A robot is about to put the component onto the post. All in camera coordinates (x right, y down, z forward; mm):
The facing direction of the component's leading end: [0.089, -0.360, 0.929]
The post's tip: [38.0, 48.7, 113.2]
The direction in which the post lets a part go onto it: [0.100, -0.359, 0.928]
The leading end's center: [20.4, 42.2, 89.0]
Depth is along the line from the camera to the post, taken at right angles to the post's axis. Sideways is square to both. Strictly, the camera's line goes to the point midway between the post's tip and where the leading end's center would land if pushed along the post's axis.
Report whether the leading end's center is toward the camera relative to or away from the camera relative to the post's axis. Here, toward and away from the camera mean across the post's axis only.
toward
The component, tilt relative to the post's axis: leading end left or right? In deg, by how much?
left, 1°
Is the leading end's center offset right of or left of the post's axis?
left
